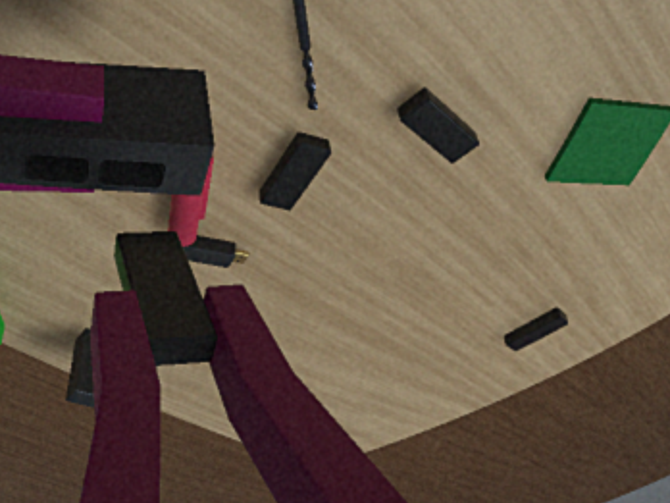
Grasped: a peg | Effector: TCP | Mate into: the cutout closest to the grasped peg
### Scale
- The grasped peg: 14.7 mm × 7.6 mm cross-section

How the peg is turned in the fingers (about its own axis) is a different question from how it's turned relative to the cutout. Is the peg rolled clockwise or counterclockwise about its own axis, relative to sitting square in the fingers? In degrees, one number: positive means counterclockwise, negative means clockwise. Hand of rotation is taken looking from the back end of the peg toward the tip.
0

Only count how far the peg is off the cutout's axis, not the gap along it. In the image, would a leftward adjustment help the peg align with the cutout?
Yes

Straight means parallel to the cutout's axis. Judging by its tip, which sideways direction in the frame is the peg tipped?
Left

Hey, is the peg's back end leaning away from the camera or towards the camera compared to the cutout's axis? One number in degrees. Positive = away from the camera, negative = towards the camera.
-19

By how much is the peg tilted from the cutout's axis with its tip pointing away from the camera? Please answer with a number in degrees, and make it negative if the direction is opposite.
19

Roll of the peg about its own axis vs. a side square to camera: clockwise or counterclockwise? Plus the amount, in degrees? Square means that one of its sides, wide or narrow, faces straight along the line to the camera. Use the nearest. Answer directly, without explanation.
clockwise, 21°

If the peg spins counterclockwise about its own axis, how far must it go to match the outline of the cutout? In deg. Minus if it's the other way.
1

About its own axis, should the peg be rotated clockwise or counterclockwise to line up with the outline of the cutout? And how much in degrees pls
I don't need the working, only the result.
counterclockwise, 1°

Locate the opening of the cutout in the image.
(131, 174)

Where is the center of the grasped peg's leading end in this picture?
(144, 242)

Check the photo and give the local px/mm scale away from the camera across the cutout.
2.6

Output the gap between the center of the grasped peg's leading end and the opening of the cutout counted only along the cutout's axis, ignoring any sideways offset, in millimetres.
20 mm

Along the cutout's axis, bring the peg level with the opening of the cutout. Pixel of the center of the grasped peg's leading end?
(143, 177)

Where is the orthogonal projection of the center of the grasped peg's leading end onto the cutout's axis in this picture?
(131, 239)
